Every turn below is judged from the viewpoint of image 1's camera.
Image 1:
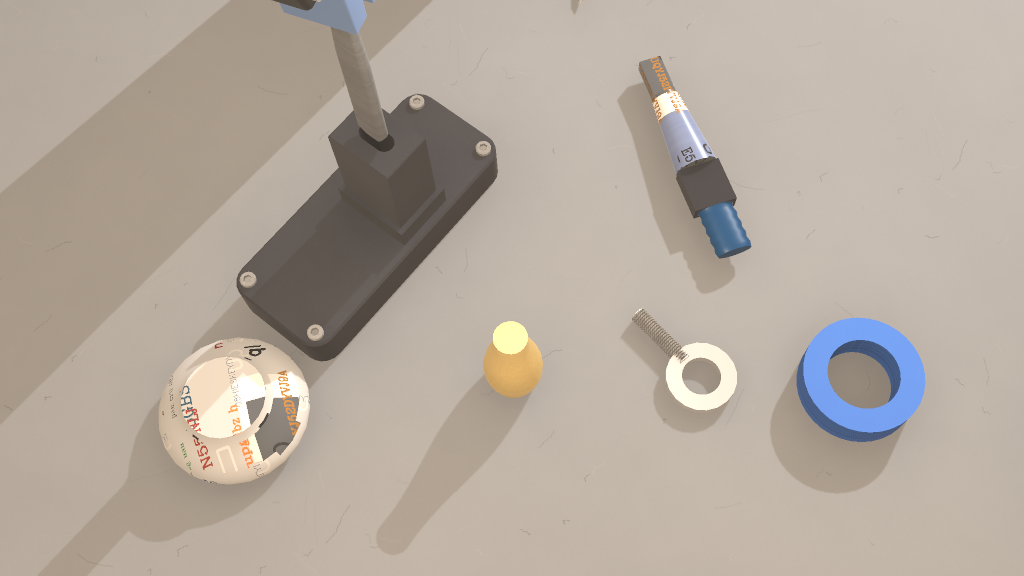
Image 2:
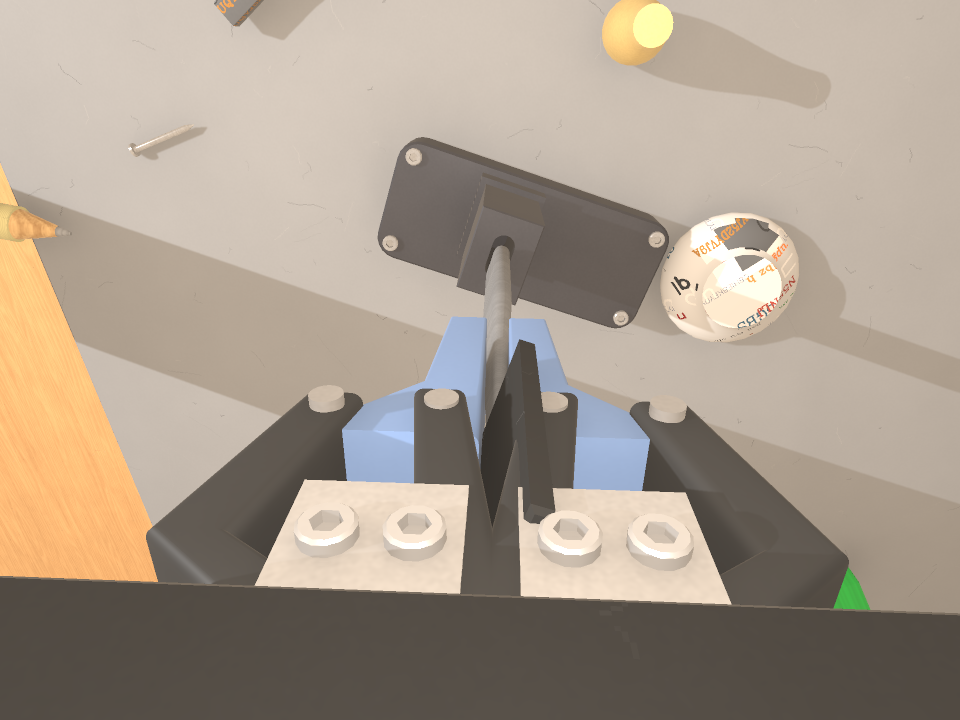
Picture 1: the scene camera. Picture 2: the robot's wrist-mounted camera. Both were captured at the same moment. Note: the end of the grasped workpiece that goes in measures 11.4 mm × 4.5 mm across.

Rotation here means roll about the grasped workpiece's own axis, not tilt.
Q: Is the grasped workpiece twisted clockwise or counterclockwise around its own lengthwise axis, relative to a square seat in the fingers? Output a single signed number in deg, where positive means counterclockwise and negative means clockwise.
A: -17
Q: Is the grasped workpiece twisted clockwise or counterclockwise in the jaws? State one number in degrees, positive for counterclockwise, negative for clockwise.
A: -17
